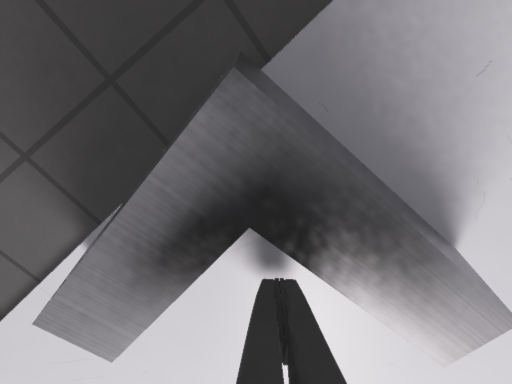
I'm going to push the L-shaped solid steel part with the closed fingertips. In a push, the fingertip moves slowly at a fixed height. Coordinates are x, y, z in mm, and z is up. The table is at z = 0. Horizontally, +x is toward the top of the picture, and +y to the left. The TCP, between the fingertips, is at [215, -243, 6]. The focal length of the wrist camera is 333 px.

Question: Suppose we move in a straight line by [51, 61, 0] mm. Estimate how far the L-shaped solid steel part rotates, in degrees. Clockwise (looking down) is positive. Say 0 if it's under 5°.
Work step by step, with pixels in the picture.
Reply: The push goes from [278, 288] to [71, 156].
In the picture, it goes mostly left.
The center of mass is at [269, 226]. Projected to the push's height, it's at [268, 208].
The push's line passes below the center of mass.
Pushing left, below the center of mass, turns it clockwise.
Answer: 39
